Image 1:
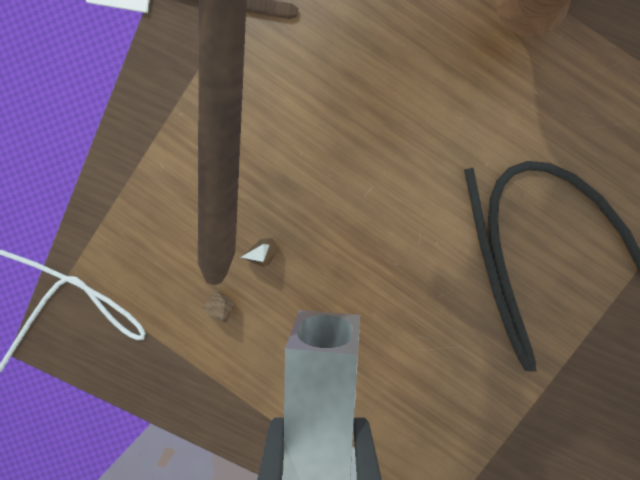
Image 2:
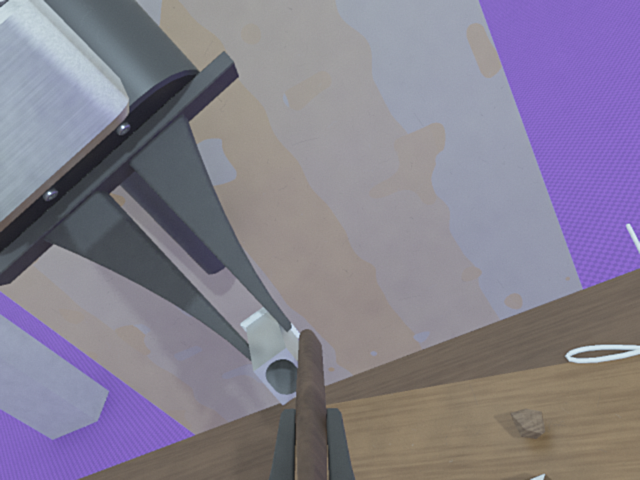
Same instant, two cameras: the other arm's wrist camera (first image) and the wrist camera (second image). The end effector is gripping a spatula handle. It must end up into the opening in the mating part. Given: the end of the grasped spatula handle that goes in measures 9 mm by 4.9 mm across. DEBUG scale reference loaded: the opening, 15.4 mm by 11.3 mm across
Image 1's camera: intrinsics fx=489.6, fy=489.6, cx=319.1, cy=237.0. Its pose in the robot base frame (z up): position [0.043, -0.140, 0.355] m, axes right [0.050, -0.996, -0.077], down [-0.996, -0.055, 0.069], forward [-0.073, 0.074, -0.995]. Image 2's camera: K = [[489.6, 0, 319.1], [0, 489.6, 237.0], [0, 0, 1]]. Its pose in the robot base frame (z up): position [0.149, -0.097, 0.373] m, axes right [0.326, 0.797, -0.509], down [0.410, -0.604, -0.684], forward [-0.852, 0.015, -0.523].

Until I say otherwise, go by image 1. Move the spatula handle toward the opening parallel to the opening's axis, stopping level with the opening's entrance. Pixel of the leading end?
[218, 361]

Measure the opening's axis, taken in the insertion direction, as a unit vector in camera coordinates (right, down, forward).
[-0.03, 0.96, 0.27]

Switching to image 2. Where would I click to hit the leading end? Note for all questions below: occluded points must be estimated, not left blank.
[310, 337]

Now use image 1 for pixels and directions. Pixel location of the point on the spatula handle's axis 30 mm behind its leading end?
[220, 105]

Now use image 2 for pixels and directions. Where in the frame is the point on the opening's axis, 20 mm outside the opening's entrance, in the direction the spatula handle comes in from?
[293, 410]

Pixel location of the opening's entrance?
[284, 377]

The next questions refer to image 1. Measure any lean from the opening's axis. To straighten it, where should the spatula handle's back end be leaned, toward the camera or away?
It should be leaned away from the camera.

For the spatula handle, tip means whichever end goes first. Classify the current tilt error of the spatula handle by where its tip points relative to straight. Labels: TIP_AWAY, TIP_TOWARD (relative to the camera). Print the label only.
TIP_AWAY

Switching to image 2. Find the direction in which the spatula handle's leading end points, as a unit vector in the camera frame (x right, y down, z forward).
[-0.02, -0.17, 0.98]

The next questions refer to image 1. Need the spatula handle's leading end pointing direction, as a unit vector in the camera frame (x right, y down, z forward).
[-0.12, 0.88, 0.46]

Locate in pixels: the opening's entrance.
[325, 330]

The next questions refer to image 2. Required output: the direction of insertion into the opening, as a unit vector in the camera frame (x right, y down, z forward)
[-0.22, -0.26, 0.94]

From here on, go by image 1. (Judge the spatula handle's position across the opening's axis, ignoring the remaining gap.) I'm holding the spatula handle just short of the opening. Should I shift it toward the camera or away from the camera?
I should shift it away from the camera.

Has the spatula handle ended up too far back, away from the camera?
No

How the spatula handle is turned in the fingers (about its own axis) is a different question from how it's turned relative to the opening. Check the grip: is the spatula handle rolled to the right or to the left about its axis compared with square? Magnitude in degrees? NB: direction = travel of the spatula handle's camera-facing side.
Right, 32 degrees

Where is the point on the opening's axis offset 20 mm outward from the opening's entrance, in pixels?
[329, 240]

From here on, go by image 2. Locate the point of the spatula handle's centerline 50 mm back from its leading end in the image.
[311, 423]

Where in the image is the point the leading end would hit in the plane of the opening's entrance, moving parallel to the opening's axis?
[301, 315]

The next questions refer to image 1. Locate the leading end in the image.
[216, 276]

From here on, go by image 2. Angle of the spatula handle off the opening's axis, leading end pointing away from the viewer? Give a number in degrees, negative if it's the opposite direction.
9

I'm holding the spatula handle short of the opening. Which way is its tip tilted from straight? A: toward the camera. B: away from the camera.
B
